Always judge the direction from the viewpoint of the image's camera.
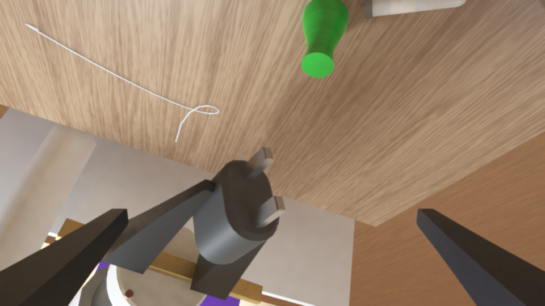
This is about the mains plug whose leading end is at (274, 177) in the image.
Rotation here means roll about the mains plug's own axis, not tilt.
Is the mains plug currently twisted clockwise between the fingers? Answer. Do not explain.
no
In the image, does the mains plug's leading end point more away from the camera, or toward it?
toward
